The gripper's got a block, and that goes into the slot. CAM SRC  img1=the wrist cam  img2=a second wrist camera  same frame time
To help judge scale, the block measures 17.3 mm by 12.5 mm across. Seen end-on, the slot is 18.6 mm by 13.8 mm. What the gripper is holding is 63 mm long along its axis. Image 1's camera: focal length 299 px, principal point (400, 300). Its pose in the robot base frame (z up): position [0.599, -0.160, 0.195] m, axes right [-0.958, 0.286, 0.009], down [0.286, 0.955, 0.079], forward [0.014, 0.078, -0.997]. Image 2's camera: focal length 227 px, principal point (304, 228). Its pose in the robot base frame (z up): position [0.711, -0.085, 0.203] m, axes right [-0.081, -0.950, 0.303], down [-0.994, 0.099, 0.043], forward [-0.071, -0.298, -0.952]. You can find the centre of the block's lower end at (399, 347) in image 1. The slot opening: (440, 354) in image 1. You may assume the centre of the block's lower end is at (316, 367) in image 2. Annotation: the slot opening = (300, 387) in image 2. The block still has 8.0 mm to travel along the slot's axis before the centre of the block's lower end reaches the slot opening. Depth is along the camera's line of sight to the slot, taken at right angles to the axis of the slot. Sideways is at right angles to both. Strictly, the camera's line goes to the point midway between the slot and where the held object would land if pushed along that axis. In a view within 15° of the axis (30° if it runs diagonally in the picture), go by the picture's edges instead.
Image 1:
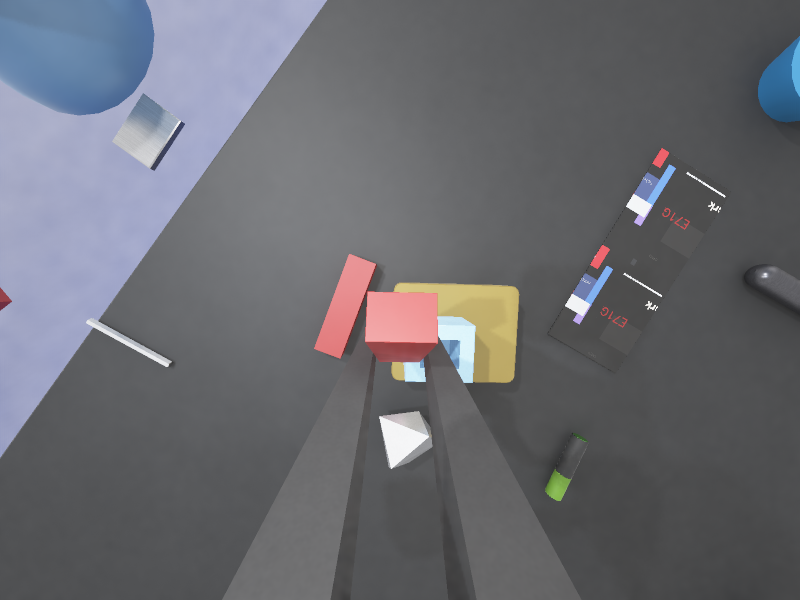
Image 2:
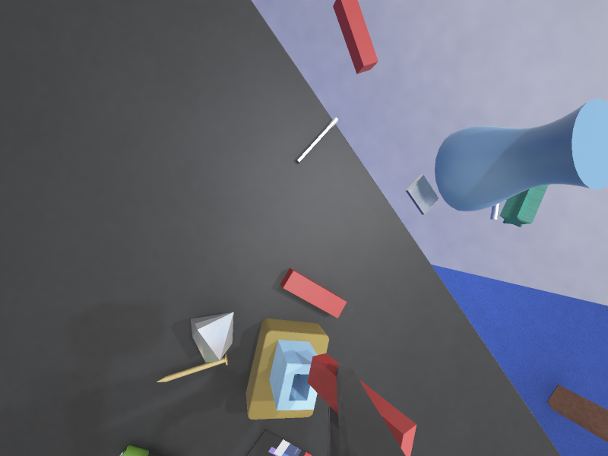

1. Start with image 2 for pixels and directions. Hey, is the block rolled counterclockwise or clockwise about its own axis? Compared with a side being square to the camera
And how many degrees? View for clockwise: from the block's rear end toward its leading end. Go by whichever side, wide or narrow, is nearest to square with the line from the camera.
counterclockwise, 36 degrees
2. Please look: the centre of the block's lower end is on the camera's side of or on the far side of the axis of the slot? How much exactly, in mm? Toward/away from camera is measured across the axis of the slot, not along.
camera's side, 12.7 mm
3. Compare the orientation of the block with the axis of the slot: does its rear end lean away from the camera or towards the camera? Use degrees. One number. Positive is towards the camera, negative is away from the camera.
-12
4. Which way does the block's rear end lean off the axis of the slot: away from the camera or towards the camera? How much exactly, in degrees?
away, 12 degrees
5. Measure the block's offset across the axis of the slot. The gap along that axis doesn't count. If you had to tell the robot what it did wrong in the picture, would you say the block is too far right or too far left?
I'd say it's too far right.
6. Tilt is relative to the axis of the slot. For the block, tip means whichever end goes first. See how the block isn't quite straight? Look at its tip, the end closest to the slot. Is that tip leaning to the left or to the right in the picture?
Left
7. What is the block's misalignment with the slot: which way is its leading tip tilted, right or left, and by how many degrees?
Left, 16 degrees
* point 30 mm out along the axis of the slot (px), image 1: (451, 375)
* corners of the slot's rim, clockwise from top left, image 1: (420, 339), (460, 340), (459, 368), (420, 367)
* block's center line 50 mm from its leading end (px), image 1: (401, 326)
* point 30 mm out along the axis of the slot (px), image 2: (316, 424)
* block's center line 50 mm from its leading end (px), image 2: (382, 426)
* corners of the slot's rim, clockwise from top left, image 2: (294, 373), (312, 374), (307, 400), (288, 400)
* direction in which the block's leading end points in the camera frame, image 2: [-0.61, -0.11, 0.79]
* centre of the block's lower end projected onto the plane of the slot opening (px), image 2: (312, 360)
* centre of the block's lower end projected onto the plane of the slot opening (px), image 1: (399, 343)
